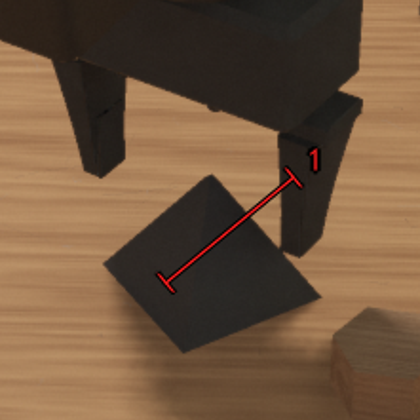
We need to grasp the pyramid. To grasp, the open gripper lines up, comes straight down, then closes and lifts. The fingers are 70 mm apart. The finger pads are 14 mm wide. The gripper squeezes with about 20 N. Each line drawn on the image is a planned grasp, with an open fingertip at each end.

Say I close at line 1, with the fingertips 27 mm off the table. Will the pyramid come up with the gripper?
No
